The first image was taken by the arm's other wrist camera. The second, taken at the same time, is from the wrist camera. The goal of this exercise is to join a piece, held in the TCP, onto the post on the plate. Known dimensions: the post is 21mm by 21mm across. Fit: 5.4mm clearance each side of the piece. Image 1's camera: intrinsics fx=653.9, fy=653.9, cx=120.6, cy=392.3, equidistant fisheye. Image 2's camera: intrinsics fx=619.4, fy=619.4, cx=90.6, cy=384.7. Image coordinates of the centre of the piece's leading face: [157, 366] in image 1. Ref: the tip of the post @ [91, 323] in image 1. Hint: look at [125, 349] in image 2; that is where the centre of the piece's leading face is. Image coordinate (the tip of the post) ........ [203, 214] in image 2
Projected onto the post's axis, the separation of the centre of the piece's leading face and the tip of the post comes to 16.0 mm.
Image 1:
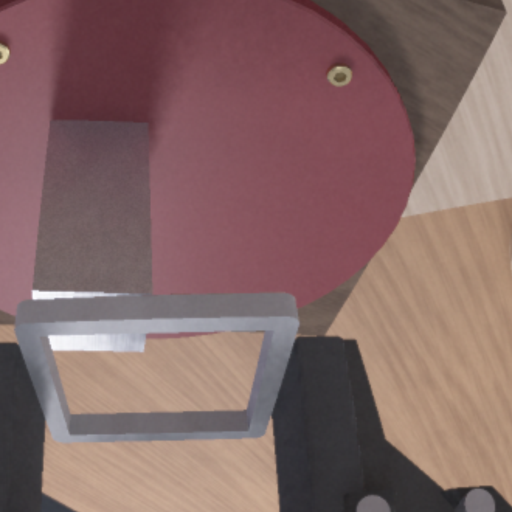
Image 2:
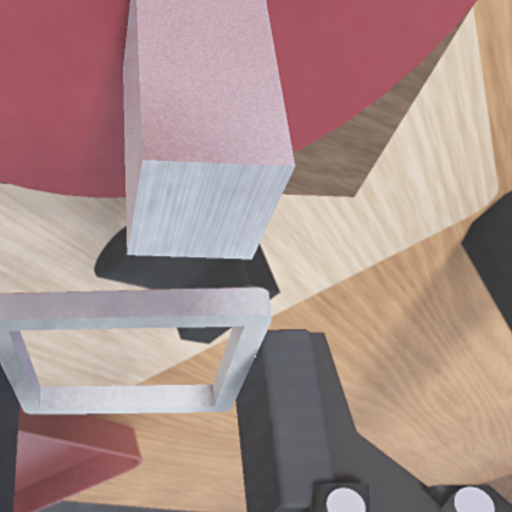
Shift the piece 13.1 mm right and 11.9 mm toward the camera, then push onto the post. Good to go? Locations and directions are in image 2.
No. Tilt the piece's back end 3 deg toward the camera, pivoting on its leading end. Turn it 6 deg clockwise, as seen from its back end. Then make that move, and slide it straight on.
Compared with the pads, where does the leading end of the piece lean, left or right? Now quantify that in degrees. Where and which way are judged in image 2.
0 deg
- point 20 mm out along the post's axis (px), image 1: [88, 422]
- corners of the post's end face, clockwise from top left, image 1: [32, 291], [152, 294], [143, 351], [39, 349]
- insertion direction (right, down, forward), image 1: [0.01, -0.91, 0.42]
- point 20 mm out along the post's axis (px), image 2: [213, 328]
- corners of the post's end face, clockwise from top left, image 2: [142, 160], [295, 166], [251, 259], [127, 254]
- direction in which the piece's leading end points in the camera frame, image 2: [0.01, -0.93, 0.37]
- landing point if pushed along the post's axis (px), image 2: [124, 267]
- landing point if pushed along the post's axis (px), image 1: [155, 282]
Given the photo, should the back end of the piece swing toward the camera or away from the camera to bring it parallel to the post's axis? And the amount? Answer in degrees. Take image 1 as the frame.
away, 3 deg
